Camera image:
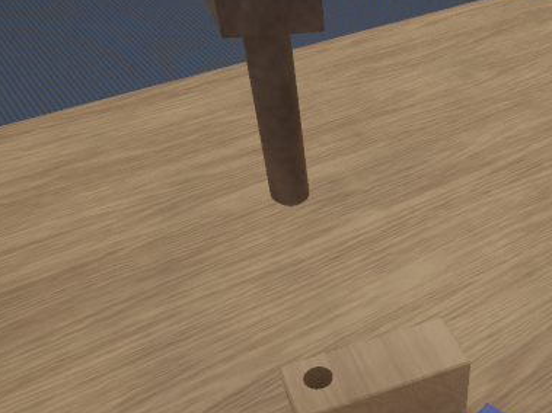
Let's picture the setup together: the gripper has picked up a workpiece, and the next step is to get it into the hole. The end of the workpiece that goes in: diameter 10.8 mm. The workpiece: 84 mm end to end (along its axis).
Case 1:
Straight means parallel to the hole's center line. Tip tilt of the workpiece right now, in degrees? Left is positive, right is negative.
+3.0°
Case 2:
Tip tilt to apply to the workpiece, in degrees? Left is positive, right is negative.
-3.0°
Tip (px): [290, 198]
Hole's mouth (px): [318, 377]
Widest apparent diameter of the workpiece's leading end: 28 px
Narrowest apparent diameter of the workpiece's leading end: 16 px
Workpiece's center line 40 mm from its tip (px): [267, 45]
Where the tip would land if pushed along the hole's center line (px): [327, 374]
